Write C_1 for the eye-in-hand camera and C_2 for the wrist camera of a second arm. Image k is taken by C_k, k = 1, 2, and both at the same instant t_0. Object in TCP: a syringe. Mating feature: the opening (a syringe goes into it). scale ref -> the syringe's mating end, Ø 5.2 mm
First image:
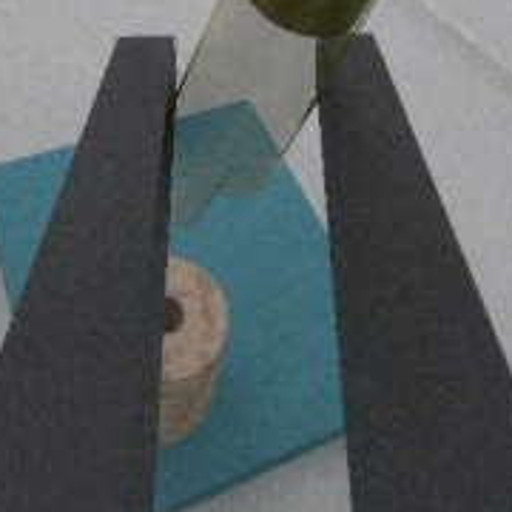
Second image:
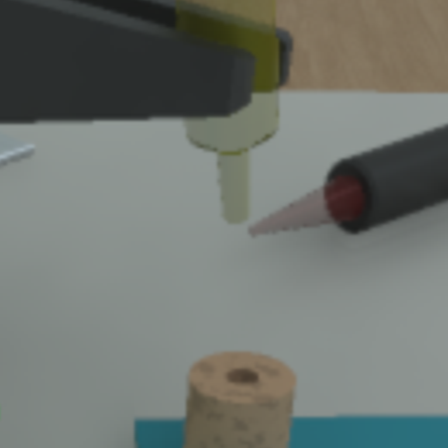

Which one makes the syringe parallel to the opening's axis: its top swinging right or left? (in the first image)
Left
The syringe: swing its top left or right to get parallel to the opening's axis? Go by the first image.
Left
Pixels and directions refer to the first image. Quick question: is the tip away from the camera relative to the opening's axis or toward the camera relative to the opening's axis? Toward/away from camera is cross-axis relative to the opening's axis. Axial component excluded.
Toward
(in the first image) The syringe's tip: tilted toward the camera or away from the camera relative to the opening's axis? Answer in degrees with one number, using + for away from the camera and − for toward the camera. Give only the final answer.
4
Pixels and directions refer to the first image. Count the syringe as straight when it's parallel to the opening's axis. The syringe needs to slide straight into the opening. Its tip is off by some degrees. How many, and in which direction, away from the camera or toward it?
4 degrees, away from the camera.
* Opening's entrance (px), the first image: (164, 315)
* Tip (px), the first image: (184, 213)
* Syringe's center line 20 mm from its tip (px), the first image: (235, 114)
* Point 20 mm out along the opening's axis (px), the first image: (179, 224)
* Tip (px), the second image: (236, 216)
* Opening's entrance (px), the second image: (242, 376)
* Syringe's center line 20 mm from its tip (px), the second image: (230, 93)
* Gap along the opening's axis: 27.0 mm
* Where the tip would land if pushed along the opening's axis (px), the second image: (222, 372)
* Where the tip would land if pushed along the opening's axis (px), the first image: (162, 339)
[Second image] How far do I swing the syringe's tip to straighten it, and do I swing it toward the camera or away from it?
9°, toward the camera
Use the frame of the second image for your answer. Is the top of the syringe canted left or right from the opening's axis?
Left
